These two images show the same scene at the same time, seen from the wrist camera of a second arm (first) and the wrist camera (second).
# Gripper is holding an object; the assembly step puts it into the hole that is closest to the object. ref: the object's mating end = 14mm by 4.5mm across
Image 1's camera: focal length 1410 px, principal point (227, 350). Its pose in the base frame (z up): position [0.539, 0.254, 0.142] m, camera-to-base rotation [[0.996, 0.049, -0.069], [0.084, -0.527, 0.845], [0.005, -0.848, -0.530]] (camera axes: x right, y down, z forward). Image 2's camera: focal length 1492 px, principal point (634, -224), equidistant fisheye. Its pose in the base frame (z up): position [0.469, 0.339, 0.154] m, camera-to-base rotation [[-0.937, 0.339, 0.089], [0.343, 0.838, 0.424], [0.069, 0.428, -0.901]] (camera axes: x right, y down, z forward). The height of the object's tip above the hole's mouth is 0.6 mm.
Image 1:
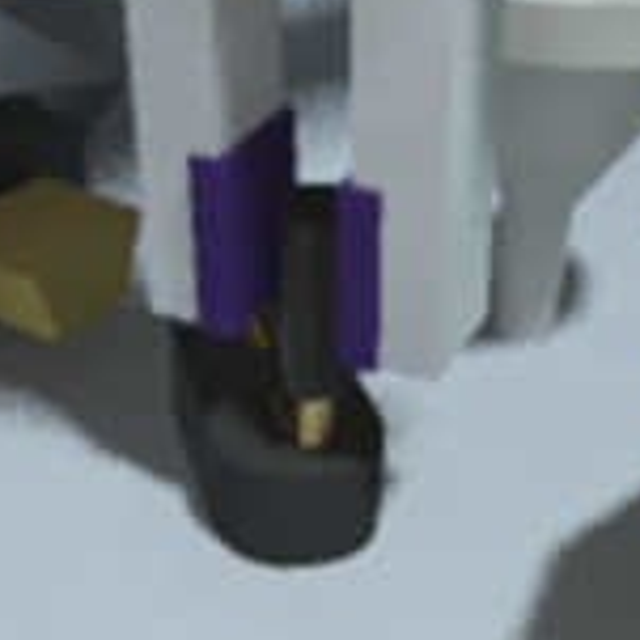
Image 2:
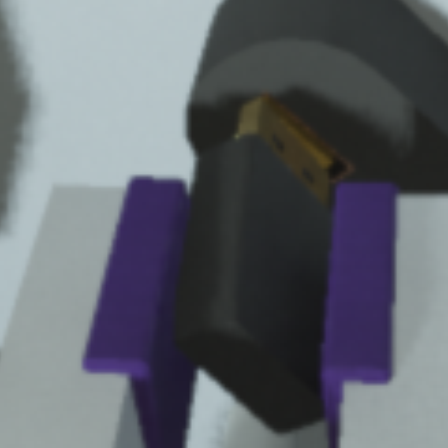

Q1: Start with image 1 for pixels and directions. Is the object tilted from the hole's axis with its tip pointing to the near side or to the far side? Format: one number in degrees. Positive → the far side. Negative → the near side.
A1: -4.0
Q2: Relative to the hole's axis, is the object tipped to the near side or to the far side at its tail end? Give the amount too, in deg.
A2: 4.0° to the far side
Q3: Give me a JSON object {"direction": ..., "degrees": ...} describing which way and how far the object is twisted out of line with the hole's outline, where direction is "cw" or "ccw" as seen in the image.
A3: {"direction": "cw", "degrees": 10.4}
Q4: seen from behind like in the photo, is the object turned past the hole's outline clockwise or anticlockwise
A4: clockwise
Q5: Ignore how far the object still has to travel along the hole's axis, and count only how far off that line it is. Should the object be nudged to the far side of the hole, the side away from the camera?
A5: Yes
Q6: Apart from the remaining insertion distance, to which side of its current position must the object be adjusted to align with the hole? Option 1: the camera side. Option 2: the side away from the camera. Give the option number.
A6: 2
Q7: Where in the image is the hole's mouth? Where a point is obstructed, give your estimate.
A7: (303, 421)
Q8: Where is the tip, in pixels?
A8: (312, 422)
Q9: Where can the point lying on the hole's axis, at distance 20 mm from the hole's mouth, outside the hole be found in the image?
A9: (307, 309)
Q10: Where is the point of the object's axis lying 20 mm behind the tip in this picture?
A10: (314, 305)
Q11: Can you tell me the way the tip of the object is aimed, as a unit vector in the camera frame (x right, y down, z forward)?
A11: [0.01, 0.88, 0.47]
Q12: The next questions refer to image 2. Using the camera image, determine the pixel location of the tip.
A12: (280, 141)
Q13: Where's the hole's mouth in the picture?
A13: (295, 141)
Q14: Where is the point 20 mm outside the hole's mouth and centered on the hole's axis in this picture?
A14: (274, 257)
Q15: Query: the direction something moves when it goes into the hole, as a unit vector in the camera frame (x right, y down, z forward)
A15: [-0.07, -0.43, 0.90]
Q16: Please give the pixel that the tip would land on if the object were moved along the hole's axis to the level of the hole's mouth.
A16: (280, 138)
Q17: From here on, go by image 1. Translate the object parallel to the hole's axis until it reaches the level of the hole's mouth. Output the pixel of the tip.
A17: (311, 425)
